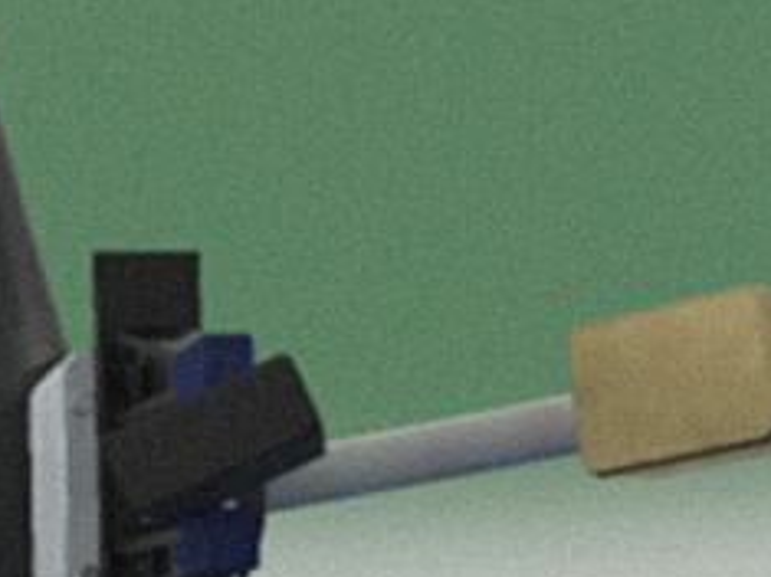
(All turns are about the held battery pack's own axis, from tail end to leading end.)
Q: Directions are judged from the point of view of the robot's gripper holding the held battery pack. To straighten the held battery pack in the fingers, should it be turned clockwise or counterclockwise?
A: Counterclockwise

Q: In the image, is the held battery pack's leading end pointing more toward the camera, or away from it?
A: Toward

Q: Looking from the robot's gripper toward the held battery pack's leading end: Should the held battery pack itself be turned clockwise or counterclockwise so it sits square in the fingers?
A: Counterclockwise

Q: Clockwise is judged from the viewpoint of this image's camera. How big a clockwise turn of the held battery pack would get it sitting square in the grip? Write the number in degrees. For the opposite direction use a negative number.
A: +22
